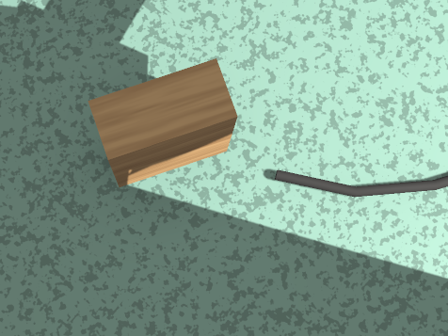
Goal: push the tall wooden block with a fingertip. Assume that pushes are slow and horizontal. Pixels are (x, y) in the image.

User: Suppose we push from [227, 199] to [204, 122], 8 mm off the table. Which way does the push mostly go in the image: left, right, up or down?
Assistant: up

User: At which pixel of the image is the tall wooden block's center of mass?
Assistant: [163, 128]

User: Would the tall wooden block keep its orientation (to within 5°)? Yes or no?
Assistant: No
